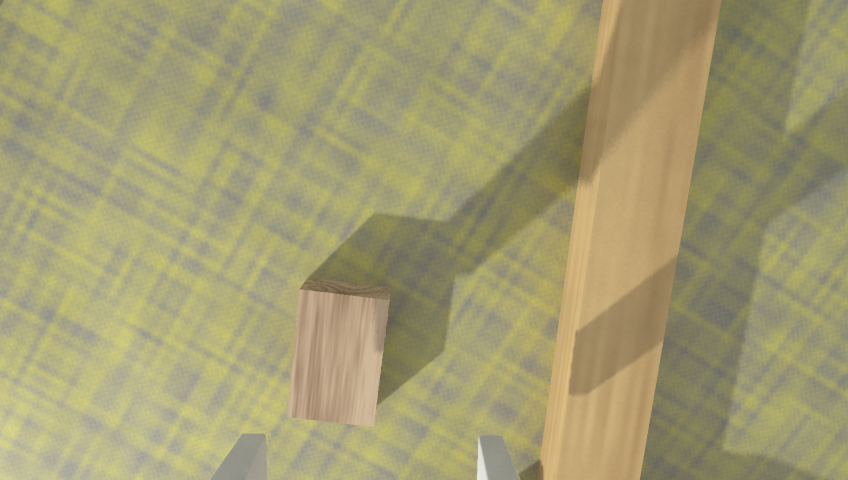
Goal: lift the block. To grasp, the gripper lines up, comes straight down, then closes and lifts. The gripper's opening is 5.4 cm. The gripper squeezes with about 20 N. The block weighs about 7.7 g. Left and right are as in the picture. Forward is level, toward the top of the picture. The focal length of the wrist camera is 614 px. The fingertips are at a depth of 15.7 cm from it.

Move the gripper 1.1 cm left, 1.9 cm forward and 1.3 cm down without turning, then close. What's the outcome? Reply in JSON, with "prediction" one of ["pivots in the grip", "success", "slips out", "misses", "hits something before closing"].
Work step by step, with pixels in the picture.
Open fingertips: (232, 372) and (432, 374)
Their height above the table: 2.2 cm
Way in: clear.
Between the pads: nothing. They close 0.8 cm short of it.
Answer: {"prediction": "misses"}
